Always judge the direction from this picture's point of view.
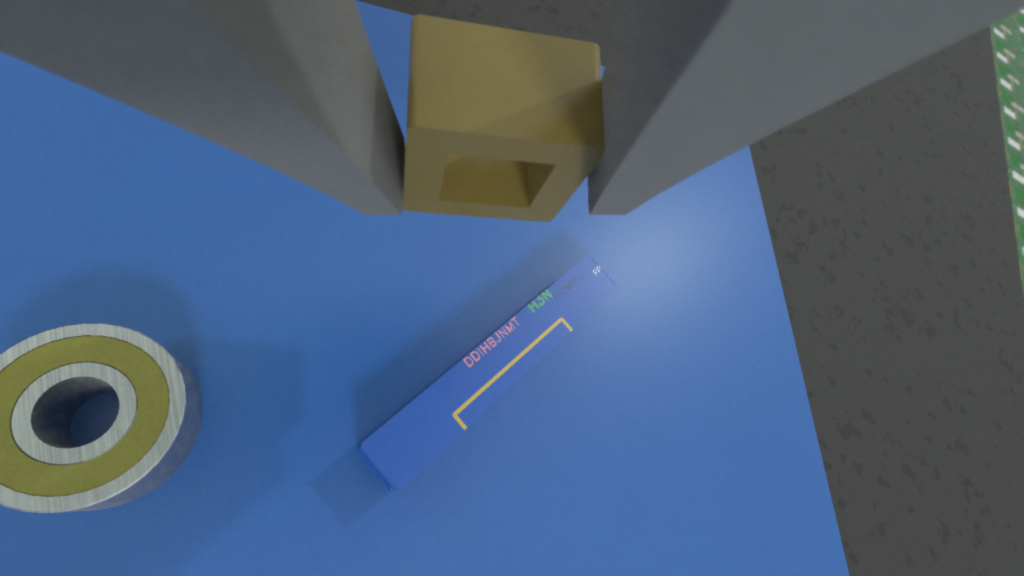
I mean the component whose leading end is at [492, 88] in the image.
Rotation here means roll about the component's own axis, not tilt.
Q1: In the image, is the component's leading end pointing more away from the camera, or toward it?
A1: Away
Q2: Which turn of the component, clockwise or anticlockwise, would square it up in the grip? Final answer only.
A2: Anticlockwise
